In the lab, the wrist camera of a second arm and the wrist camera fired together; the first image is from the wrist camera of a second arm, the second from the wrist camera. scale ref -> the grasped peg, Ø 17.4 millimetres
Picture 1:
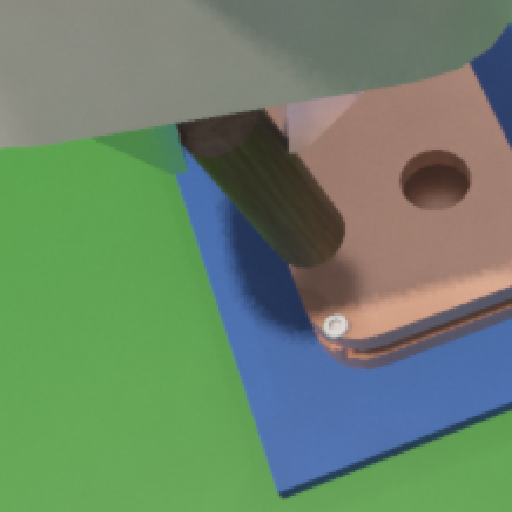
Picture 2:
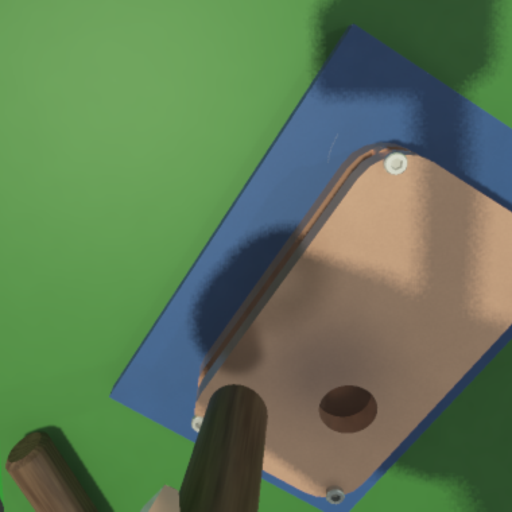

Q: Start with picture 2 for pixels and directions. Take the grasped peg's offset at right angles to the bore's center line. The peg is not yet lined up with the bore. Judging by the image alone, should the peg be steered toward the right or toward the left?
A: Toward the right

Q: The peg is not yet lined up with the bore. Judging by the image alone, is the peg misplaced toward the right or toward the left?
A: Toward the left

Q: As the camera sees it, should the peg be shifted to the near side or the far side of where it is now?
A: the far side

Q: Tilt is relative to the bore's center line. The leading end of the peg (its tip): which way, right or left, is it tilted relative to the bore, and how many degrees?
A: Right, 6°

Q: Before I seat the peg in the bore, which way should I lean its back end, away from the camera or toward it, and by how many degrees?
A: Away from the camera, by 10 degrees.
